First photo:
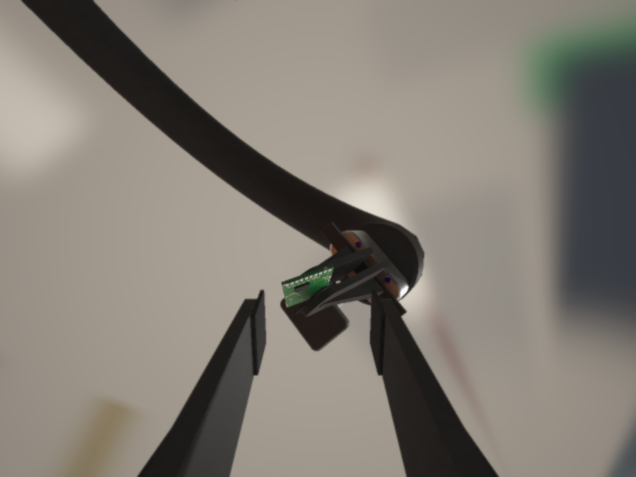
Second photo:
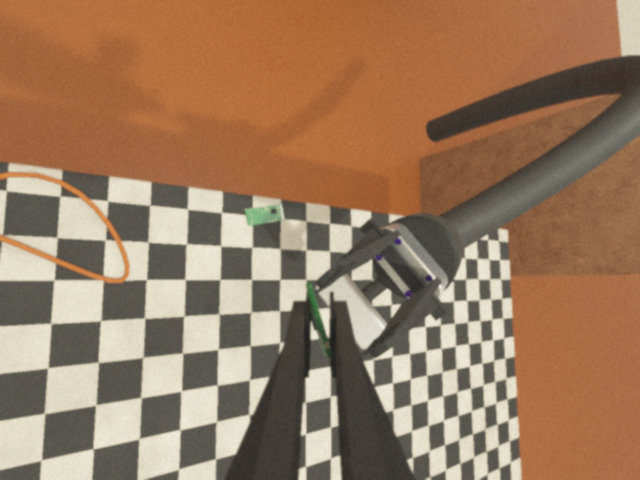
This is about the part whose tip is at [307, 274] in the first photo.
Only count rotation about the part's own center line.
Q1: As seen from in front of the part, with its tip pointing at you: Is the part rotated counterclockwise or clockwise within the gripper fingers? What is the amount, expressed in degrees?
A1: Clockwise, 17.5°
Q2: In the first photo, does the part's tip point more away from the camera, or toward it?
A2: Toward
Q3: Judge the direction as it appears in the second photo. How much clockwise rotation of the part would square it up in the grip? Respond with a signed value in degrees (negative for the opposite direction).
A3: 17.5
